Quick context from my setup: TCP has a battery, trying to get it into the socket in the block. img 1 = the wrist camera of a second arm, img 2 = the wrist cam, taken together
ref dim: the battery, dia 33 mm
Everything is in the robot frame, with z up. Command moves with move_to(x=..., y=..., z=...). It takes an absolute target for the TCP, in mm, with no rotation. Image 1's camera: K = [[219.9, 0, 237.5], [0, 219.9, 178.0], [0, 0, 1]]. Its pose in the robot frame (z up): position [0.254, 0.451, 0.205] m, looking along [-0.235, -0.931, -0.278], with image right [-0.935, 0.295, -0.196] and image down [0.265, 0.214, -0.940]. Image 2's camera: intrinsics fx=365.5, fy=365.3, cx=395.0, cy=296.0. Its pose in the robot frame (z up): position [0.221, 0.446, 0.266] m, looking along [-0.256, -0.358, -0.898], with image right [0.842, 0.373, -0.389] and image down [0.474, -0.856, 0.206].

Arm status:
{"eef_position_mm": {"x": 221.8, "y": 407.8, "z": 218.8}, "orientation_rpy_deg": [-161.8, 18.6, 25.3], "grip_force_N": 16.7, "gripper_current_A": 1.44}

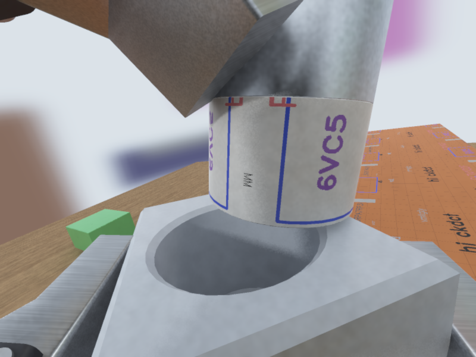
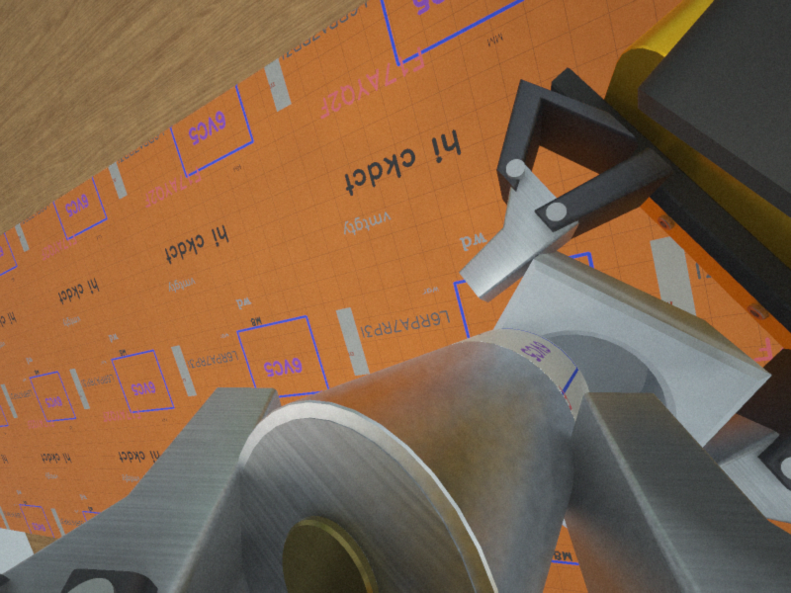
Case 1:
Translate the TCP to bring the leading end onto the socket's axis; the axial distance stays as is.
move_to(x=234.4, y=412.9, z=219.8)
